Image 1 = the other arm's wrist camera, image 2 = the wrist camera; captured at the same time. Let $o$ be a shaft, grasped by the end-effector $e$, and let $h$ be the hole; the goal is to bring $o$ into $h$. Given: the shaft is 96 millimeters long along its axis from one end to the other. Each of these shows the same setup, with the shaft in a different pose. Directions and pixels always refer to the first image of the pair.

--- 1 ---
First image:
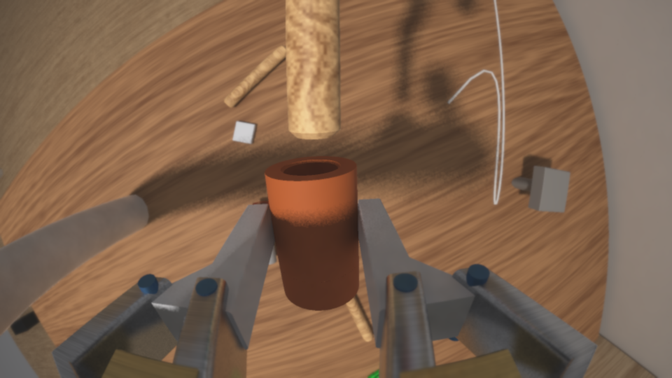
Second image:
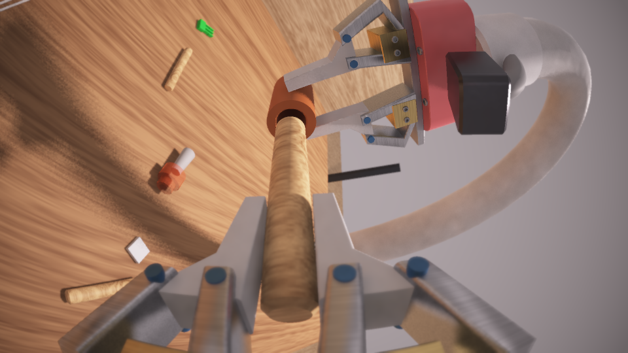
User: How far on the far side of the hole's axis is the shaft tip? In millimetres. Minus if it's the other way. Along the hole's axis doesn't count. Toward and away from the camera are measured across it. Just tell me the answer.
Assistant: -0.7
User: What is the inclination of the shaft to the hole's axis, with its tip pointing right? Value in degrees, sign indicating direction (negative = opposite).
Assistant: -2
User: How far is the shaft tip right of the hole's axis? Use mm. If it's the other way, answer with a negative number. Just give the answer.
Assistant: 2.0
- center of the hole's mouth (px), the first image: [310, 166]
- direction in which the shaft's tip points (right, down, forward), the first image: [0.01, 0.93, 0.37]
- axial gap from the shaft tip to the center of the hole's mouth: 9.4 mm

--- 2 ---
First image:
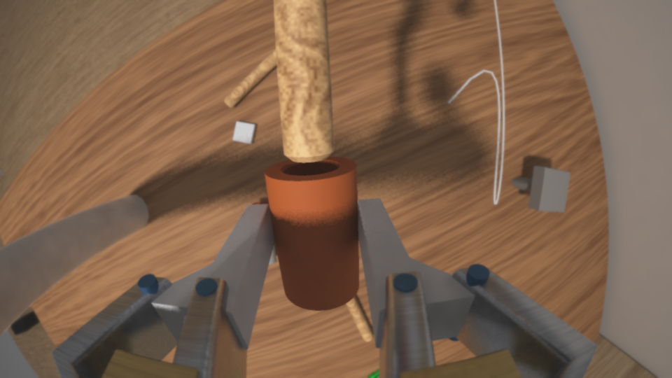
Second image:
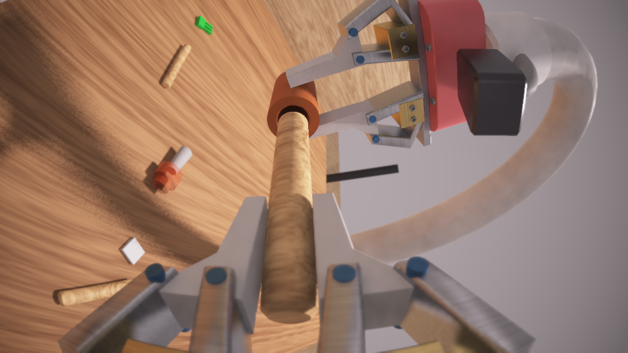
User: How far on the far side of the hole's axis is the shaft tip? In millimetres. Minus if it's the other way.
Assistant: 0.0
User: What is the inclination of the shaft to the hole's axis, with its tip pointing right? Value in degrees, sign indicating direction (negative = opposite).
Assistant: 0
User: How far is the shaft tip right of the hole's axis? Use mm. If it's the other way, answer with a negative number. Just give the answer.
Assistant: 0.0
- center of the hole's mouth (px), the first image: [310, 166]
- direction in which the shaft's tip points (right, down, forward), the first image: [0.05, 0.94, 0.34]
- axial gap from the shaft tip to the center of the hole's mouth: 2.7 mm

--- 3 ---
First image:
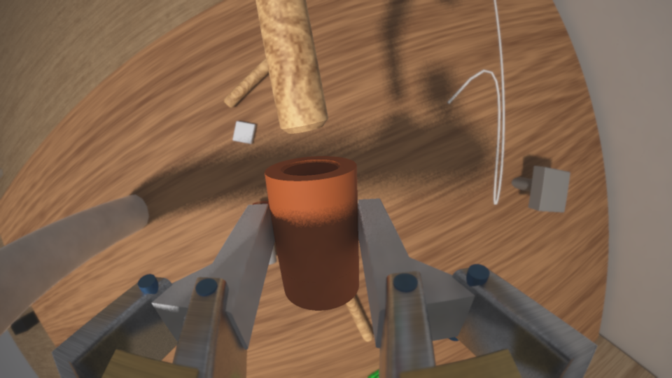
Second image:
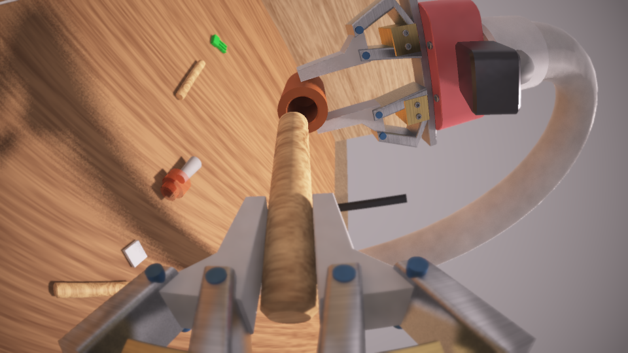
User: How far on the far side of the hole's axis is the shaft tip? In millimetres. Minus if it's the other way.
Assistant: 5.1
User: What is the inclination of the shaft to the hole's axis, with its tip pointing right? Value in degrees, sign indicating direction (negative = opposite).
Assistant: 7
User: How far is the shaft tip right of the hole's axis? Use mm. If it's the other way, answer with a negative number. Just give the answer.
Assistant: -0.6
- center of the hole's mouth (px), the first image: [310, 166]
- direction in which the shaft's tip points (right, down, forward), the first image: [0.18, 0.92, 0.34]
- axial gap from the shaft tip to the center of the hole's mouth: 10.7 mm

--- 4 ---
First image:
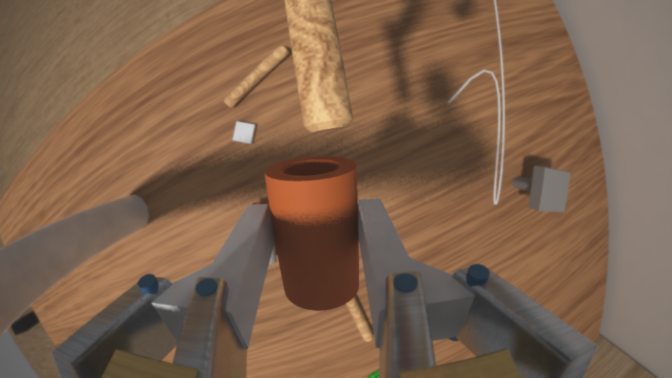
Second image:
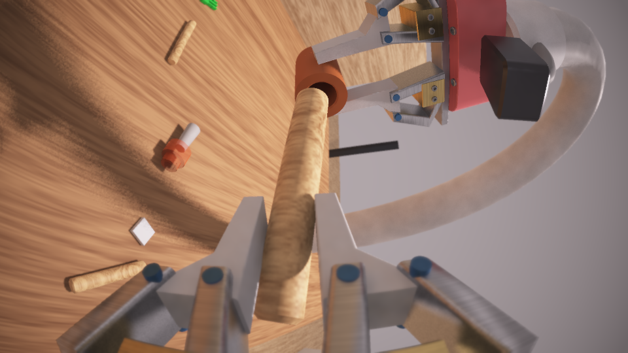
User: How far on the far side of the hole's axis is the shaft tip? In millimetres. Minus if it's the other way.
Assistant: 2.9
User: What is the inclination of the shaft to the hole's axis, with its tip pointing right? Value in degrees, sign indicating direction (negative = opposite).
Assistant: 6
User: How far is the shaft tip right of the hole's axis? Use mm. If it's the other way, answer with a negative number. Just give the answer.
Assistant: 6.5
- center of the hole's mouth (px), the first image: [310, 166]
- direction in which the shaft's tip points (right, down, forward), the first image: [0.16, 0.98, 0.15]
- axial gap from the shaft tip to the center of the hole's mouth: 10.3 mm

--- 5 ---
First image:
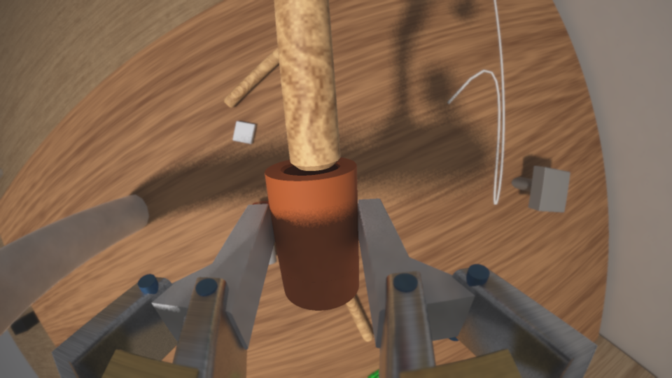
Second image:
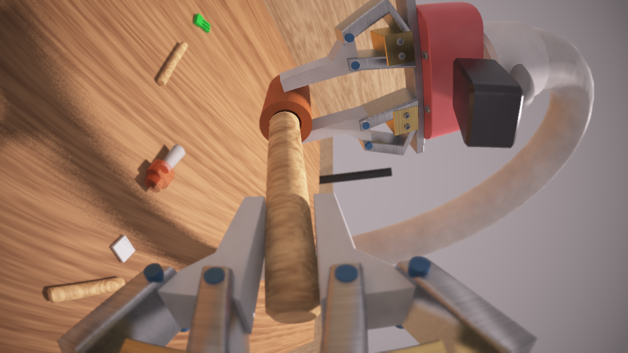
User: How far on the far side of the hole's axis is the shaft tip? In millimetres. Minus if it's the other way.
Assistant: 0.0
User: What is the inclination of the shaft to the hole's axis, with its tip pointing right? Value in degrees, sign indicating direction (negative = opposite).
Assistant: 1
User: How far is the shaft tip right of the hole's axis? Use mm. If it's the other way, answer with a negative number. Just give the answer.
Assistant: 1.7
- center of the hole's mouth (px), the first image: [310, 166]
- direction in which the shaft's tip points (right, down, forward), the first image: [0.07, 0.92, 0.39]
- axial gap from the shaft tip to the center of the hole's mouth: 0.5 mm

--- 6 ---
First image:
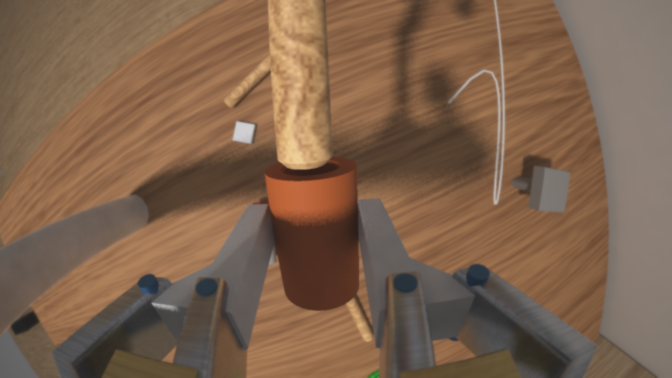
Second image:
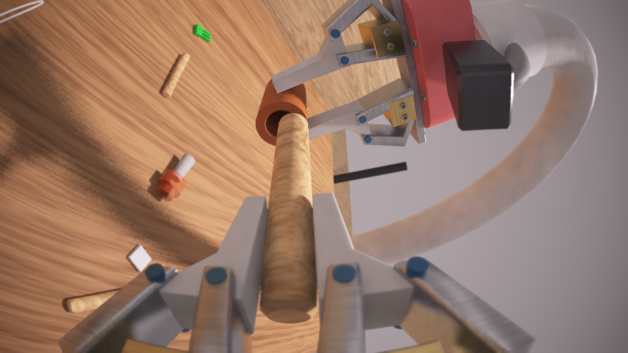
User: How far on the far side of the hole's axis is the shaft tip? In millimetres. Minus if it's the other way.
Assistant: -6.5
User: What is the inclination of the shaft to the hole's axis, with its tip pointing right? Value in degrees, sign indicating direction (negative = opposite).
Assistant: -1
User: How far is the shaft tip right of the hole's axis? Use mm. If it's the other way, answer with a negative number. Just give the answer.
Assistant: -1.3
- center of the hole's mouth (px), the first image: [310, 166]
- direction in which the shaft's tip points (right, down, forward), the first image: [0.04, 0.94, 0.34]
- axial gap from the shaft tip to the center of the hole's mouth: 2.6 mm
